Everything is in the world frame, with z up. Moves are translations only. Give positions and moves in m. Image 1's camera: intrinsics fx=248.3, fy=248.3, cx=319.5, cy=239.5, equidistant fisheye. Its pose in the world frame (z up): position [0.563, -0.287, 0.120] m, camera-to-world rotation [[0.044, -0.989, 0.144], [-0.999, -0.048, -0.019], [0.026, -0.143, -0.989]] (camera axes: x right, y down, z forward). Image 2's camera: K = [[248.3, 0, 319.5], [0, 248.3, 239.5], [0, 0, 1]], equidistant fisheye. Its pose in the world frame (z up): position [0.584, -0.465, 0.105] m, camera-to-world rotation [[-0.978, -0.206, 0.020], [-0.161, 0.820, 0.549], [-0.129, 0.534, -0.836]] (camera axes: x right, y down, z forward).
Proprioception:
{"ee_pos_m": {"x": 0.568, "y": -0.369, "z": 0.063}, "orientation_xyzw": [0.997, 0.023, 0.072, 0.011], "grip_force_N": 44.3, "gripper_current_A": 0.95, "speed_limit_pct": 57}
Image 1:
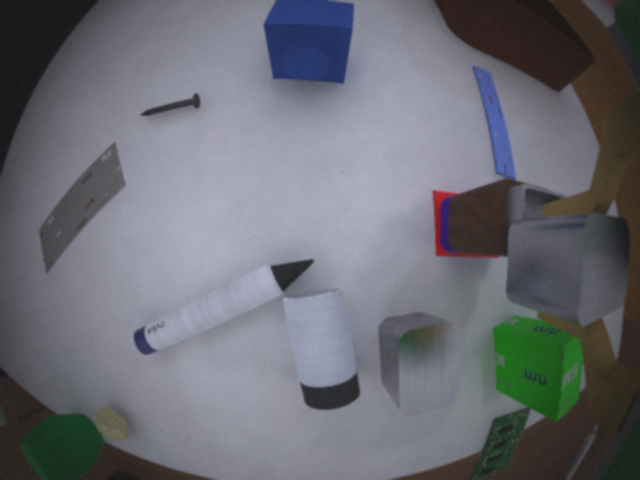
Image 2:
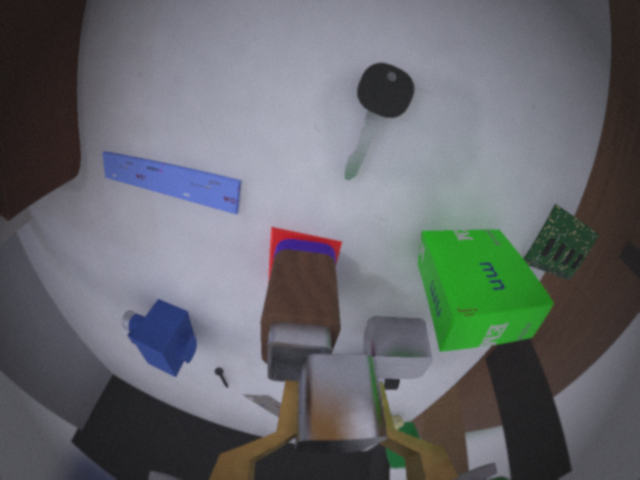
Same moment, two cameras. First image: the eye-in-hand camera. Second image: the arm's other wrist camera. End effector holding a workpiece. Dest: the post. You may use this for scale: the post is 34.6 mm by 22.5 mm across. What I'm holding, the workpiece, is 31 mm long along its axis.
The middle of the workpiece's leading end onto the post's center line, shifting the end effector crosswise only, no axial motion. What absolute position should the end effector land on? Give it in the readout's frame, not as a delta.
{"x": 0.584, "y": -0.374, "z": 0.065}

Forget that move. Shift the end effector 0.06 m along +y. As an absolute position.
{"x": 0.568, "y": -0.309, "z": 0.063}
